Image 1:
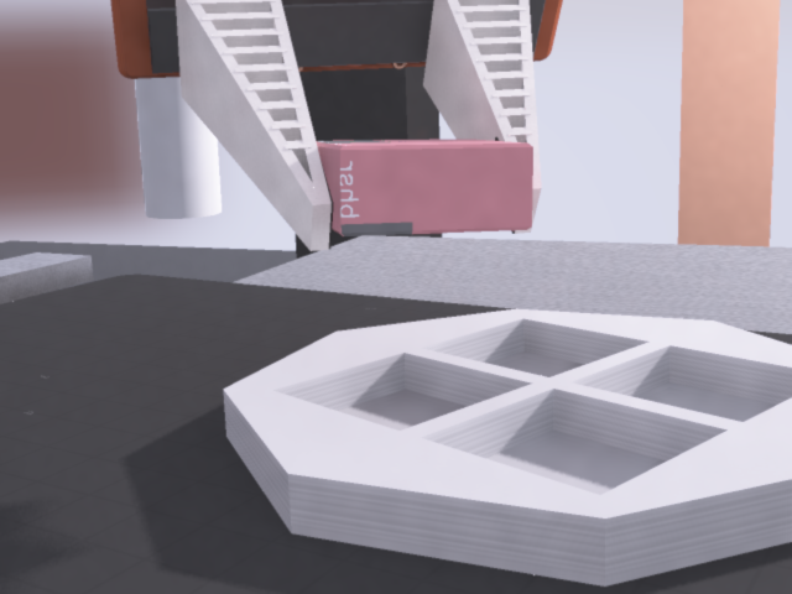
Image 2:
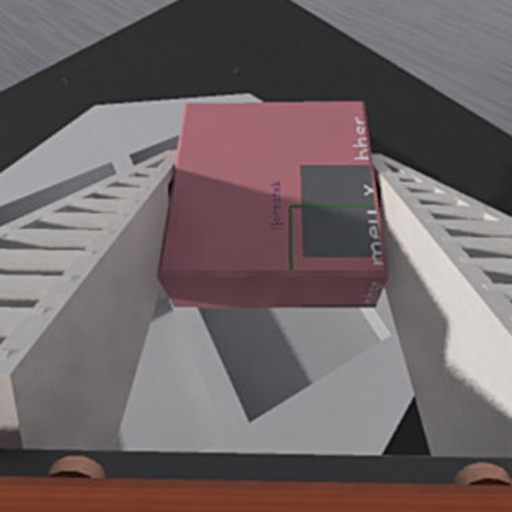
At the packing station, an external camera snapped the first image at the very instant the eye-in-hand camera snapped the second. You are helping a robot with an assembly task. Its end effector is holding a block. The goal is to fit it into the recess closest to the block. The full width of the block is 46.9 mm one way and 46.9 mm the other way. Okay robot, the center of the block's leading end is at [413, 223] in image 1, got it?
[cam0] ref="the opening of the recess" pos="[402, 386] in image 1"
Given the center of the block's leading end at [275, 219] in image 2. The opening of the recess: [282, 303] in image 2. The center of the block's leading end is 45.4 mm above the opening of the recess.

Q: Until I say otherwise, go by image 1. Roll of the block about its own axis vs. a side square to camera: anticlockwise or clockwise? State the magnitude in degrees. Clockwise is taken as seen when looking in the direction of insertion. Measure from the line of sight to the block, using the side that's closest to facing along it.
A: 15 deg anticlockwise
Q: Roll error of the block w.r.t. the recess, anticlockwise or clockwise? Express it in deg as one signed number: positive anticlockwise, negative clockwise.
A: -29
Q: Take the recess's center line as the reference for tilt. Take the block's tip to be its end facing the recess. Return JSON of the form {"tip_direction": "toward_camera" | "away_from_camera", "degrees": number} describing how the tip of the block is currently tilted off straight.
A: {"tip_direction": "toward_camera", "degrees": 2}
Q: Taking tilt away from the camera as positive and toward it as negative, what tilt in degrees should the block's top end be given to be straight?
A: -2°
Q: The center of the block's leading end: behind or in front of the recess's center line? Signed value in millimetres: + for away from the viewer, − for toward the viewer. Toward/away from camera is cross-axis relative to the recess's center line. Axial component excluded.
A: -5
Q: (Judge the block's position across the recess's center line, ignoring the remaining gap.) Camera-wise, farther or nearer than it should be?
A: Nearer
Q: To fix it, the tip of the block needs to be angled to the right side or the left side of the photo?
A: It needs to be angled to the right side.
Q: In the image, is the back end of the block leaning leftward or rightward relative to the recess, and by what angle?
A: Rightward, 2°
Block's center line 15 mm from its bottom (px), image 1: [412, 165]
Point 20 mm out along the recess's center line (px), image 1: [399, 315]
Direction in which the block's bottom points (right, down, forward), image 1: [0.01, 0.98, 0.18]
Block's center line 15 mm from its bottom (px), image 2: [273, 189]
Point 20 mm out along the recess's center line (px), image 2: [284, 278]
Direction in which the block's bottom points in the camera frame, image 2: [0.03, 0.62, 0.78]
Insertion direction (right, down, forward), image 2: [0.00, 0.64, 0.77]
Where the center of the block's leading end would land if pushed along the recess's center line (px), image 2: [273, 285]
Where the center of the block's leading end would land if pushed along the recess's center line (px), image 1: [418, 391]
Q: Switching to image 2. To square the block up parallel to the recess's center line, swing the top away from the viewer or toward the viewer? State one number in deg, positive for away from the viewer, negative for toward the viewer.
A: 1
